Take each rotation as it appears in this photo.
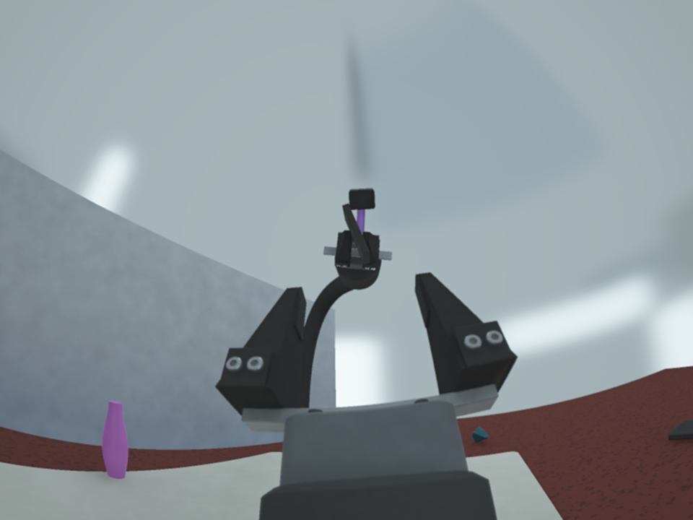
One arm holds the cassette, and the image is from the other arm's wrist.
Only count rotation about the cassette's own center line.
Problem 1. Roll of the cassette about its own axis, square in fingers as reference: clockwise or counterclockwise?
Counterclockwise
